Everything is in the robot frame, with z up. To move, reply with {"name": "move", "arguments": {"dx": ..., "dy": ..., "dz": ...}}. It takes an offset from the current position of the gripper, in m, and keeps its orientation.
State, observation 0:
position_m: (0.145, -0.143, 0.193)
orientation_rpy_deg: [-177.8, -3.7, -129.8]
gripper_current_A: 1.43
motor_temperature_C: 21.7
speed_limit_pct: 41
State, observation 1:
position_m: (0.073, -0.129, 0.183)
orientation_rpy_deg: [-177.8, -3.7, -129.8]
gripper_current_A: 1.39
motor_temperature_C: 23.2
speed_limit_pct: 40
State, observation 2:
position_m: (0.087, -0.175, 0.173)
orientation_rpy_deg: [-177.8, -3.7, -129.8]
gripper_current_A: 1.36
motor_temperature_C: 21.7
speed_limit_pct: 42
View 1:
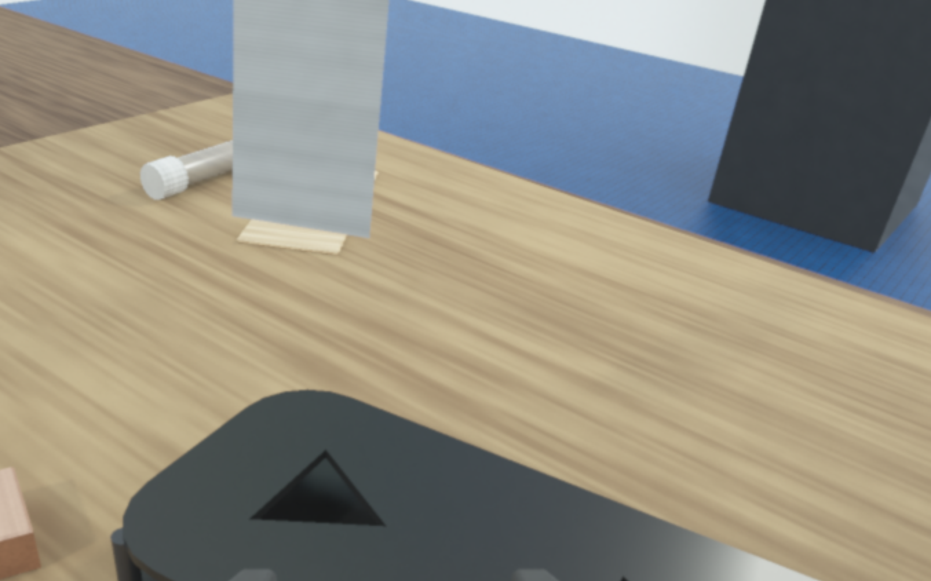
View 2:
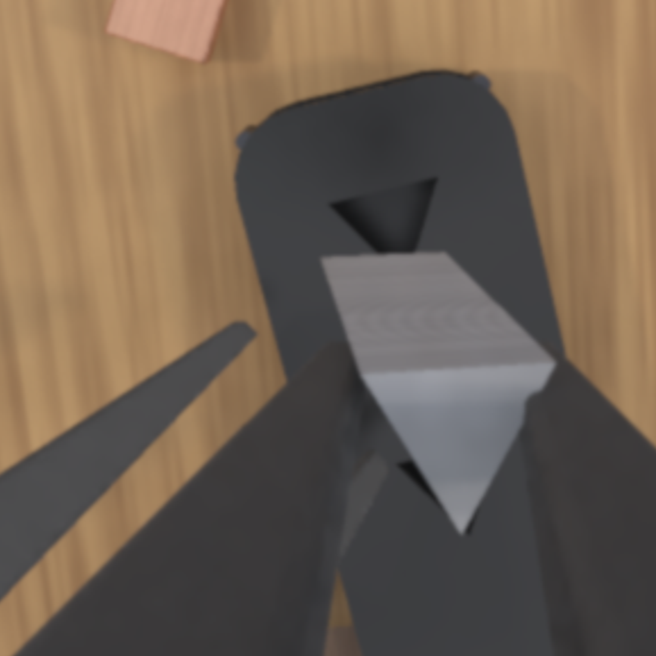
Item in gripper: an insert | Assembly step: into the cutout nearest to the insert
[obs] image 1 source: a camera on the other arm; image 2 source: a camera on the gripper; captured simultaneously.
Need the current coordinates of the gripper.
(0.087, -0.175, 0.173)
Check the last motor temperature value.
21.7 C
